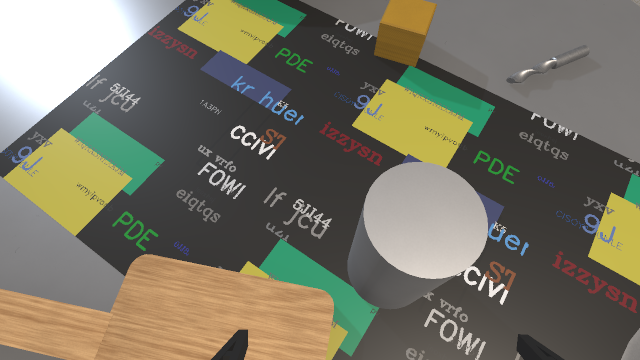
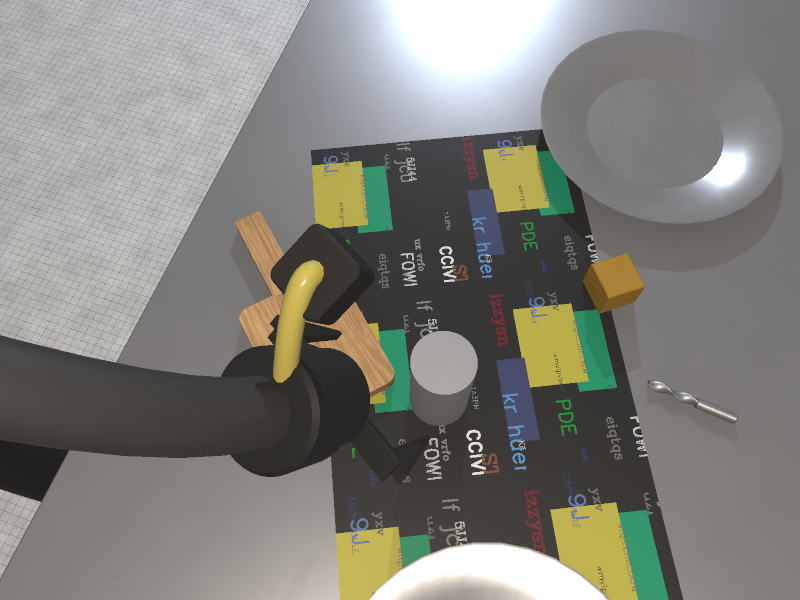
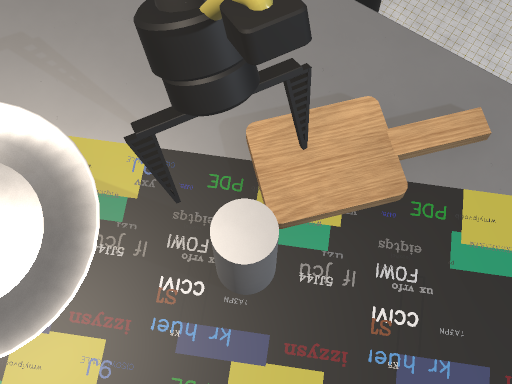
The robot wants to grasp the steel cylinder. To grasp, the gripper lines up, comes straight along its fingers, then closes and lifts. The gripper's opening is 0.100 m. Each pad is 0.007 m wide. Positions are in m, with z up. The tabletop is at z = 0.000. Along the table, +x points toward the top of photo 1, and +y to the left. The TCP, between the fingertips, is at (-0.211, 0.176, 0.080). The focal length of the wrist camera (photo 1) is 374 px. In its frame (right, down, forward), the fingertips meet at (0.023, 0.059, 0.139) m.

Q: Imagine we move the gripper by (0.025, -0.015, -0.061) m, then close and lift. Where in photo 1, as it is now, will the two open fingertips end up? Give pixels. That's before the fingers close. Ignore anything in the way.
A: (297, 294) and (480, 297)

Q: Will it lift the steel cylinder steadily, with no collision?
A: No.
